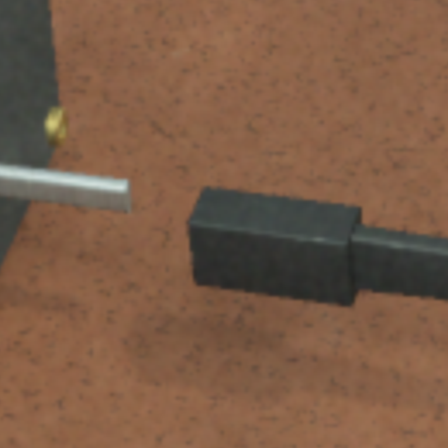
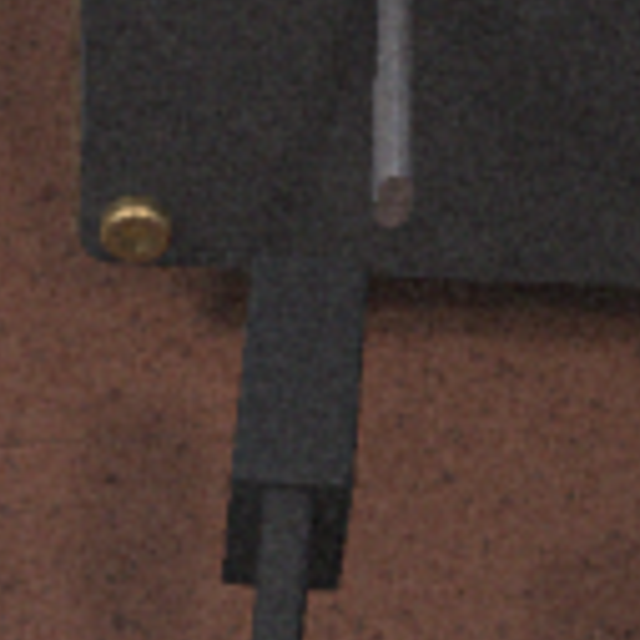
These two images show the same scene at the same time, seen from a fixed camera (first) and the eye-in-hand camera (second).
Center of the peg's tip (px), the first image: (128, 196)
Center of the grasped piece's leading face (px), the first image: (198, 235)
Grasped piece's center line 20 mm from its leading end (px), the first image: (343, 255)
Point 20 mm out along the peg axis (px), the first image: (270, 215)
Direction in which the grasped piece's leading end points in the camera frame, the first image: [-0.90, -0.05, 0.44]
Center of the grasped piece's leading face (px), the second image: (305, 311)
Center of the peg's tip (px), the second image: (394, 201)
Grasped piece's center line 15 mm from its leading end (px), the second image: (291, 464)
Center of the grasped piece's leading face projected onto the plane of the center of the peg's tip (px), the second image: (308, 196)
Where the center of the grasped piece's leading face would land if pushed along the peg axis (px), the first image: (116, 224)

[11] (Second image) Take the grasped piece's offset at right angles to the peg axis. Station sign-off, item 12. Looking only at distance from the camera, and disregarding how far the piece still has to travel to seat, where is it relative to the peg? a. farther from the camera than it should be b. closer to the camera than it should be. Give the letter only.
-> b

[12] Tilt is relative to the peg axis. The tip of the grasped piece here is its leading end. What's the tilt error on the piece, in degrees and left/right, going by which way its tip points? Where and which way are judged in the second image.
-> 2° right

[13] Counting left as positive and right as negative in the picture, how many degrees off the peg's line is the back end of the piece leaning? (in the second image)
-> 2°

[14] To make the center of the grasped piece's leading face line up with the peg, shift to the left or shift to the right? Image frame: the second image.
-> Right

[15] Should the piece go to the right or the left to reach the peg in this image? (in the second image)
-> The right

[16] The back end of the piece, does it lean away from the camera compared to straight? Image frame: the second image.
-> No

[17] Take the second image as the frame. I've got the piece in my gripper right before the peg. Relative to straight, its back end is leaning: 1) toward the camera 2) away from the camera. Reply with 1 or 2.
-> 1
